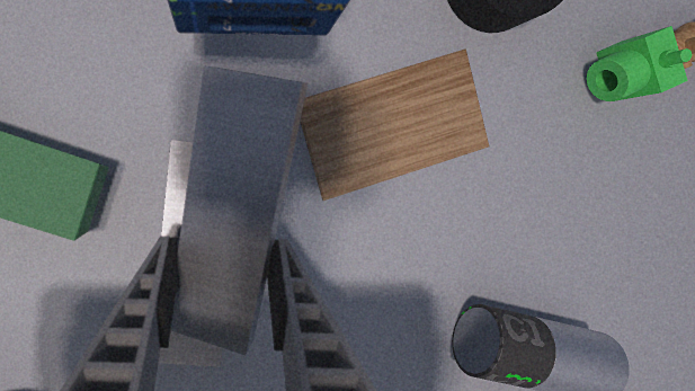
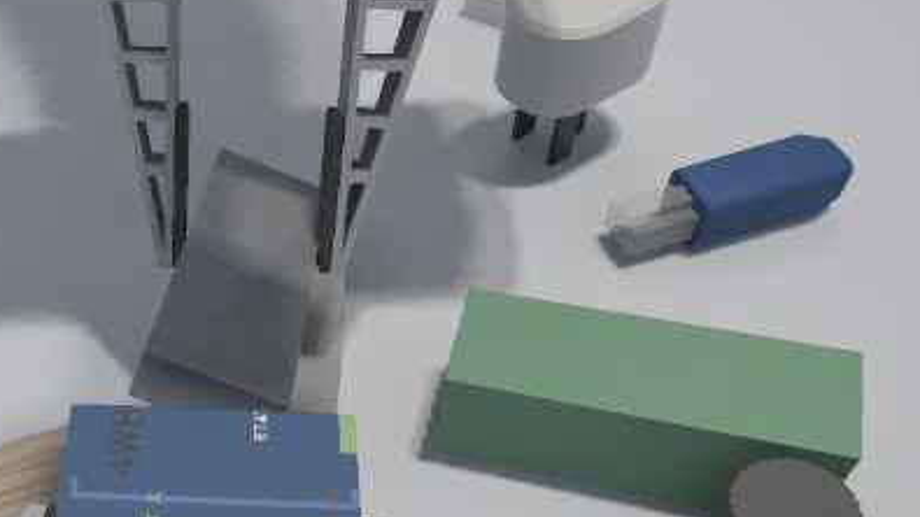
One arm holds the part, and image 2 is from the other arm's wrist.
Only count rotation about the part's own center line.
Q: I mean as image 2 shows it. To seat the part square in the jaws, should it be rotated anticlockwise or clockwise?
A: anticlockwise
